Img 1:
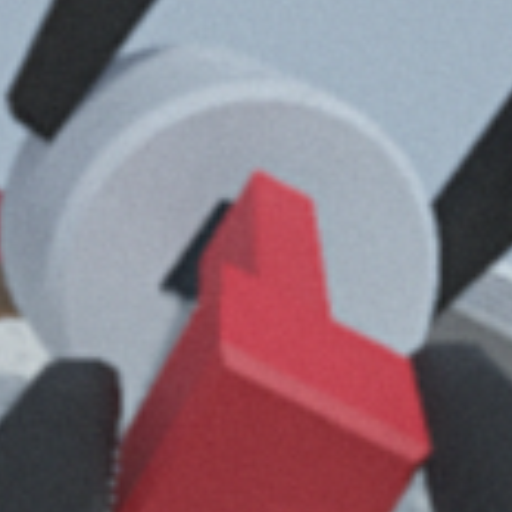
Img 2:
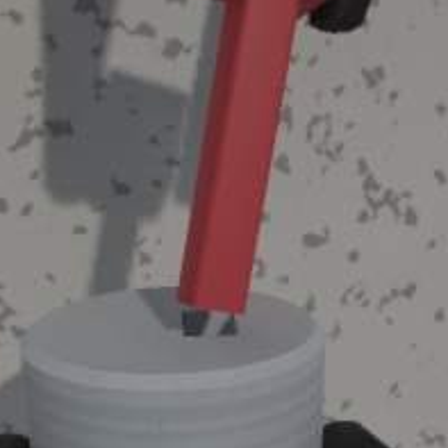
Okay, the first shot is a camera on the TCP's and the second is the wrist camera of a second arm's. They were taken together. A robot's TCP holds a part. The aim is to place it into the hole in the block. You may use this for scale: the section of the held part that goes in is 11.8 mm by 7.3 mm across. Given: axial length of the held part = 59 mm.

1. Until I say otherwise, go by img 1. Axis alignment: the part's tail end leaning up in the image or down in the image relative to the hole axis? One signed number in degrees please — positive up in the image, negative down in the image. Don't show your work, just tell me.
-3
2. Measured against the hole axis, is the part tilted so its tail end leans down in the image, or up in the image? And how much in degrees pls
Down, 3 deg
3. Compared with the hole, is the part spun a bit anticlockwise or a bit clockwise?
anticlockwise
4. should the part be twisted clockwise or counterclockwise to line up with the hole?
clockwise
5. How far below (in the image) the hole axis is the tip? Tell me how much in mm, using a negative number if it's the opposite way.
-4
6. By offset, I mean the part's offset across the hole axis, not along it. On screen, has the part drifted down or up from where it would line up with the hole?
Up
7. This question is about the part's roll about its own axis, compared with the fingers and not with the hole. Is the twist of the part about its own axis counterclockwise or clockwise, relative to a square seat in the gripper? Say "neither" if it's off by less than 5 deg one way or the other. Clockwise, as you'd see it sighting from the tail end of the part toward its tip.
Clockwise
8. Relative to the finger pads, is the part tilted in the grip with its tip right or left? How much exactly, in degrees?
0 deg
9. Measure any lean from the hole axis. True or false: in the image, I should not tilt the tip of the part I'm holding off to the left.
False
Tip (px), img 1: (257, 232)
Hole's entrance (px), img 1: (217, 262)
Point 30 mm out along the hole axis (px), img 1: (315, 350)
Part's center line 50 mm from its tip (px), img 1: (266, 441)
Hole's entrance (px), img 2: (209, 322)
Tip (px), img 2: (208, 307)
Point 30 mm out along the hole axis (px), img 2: (204, 101)
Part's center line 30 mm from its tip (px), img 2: (247, 81)
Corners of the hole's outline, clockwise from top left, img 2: (181, 311), (232, 309), (239, 335), (183, 337)
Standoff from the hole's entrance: 4 mm
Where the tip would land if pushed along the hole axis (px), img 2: (209, 333)
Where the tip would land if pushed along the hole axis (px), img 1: (246, 224)
